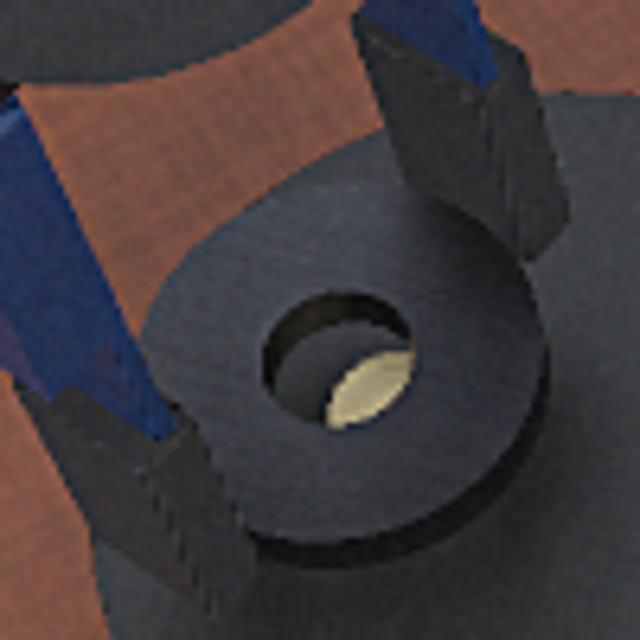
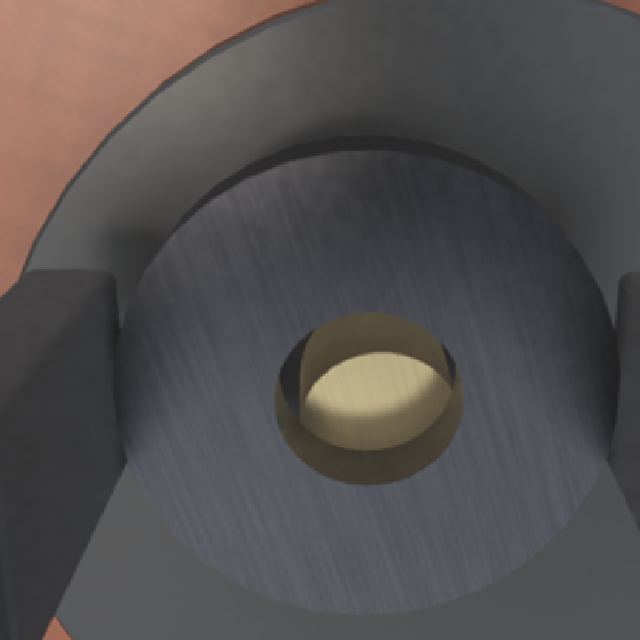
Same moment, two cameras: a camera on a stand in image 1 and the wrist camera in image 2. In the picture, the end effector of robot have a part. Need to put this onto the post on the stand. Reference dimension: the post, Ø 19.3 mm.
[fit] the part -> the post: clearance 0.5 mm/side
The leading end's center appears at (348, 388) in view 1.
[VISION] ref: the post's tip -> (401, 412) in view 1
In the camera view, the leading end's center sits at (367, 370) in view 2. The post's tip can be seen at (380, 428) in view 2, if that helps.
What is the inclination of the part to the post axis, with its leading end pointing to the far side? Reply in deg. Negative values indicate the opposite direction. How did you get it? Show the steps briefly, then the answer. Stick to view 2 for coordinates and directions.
Leading end at (367, 370)
10 mm back along its center line: (369, 407)
If it were straight, that would be at (371, 407)
The difference has a component of 0.1 px to the near side
At about 8.57 px/mm, that's 0.1 / 8.57 = 0.0 mm
Its back end leans asin(0.0 / 10) = 0° that way
So: 0
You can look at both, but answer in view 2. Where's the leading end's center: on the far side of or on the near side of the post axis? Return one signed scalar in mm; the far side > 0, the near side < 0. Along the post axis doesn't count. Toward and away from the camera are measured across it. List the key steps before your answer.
View 2: leading end at (367, 370), post at (380, 428)
View 1: leading end at (348, 388), post at (401, 412)
Let g be the gap along the axis, d the offset away from view 2's camera, and s the offset to the right in view 2
s ≈ -0.7 mm
In view 2 it looks -6.7 mm out along the axis: 0.44 g + 0.9 d + 0.01 s = -6.7
In view 1 it looks 5.0 mm out along the axis: 0.52 g - 0.63 d + 0.58 s = 5.0
Solving: g = 0.9 mm, d = -7.9 mm
So: -7.9
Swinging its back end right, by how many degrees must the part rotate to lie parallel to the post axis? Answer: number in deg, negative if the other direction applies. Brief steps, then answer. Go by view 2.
Leading end at (367, 370)
10 mm back along its center line: (369, 407)
If it were straight, that would be at (371, 407)
The difference has a component of 2.1 px left
At about 9.43 px/mm, that's 2.1 / 9.43 = 0.2 mm
Its back end leans asin(0.2 / 10) = 1° that way, so its leading end points right
So: +1
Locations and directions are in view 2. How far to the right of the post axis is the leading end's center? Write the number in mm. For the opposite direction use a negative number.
-0.7
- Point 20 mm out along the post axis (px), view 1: (379, 336)
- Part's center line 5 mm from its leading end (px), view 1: (342, 370)
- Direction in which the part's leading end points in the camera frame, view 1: [0.03, 0.51, 0.86]
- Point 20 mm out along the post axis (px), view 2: (391, 515)
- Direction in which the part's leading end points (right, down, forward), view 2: [-0.04, -0.36, 0.93]
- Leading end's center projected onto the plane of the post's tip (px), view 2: (367, 368)
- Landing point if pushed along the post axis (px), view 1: (349, 391)
